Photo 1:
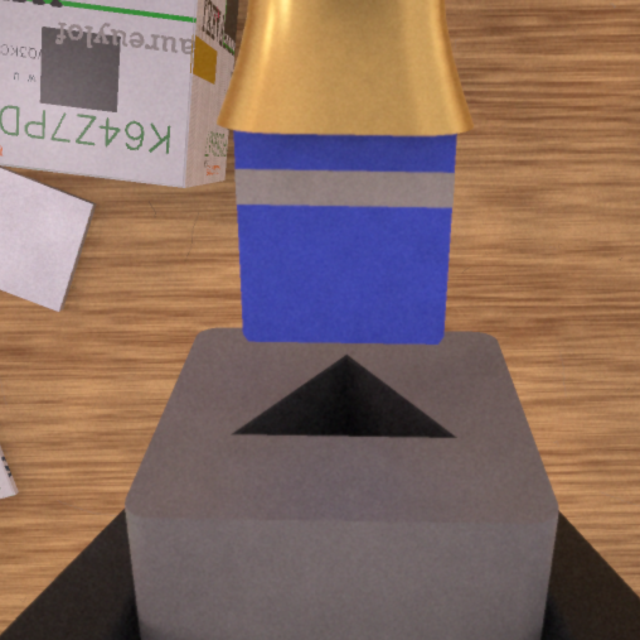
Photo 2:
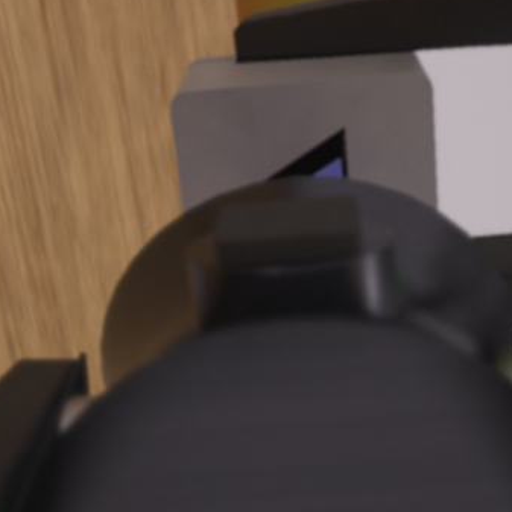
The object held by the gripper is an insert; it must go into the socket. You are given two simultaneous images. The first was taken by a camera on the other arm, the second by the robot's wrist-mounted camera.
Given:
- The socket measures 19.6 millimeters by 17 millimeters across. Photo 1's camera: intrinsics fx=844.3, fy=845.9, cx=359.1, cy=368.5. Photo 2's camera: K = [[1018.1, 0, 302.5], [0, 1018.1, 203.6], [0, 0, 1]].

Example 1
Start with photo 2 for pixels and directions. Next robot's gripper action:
It's lined up and straight, so guide it straight in.
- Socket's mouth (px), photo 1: (345, 405)
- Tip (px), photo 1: (344, 322)
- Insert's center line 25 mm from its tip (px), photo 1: (347, 31)
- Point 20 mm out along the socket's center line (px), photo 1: (347, 200)
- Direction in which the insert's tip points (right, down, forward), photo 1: [-0.02, 0.90, 0.43]
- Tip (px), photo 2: (308, 218)
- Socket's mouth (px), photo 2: (309, 196)
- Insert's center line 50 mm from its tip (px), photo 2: (310, 407)
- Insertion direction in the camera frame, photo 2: [0.00, -0.34, 0.94]
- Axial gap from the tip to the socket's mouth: 8.6 mm
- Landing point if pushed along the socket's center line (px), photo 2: (308, 198)
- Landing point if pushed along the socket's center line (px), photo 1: (343, 404)
